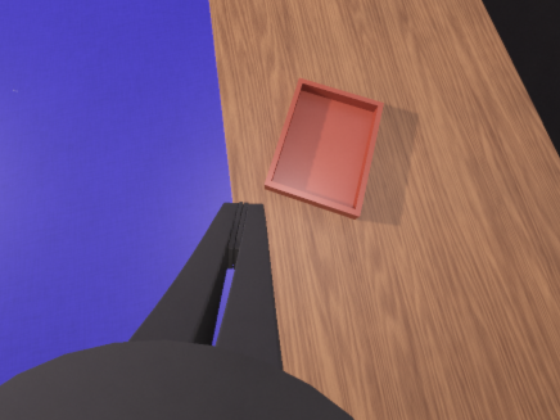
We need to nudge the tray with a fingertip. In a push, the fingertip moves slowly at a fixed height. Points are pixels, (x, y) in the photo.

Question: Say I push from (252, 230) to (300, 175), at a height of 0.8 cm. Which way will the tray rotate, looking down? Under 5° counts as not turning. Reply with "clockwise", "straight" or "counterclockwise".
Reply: straight
